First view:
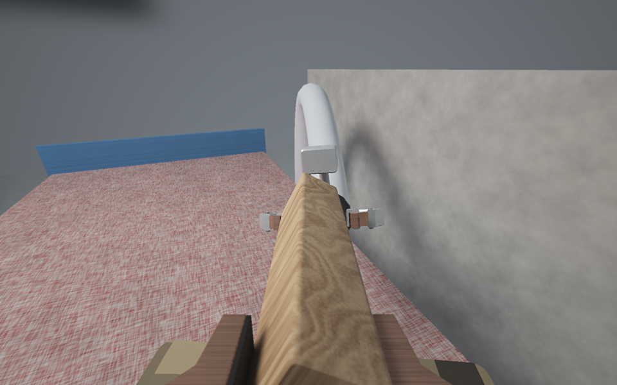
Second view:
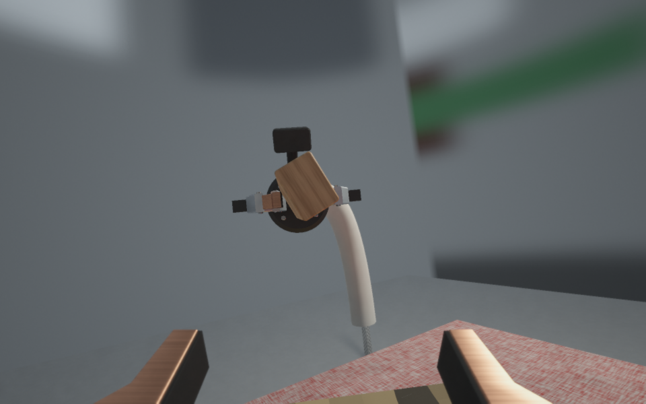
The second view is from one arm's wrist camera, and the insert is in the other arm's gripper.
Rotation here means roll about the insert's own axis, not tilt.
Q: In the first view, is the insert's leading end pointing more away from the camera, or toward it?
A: away

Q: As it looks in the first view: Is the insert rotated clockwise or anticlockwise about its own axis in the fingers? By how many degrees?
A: 26° clockwise

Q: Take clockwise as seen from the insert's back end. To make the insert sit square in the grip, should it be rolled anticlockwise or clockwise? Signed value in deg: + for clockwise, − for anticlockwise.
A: -26

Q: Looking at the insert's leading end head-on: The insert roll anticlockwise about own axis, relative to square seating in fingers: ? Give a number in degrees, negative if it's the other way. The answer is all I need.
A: 26
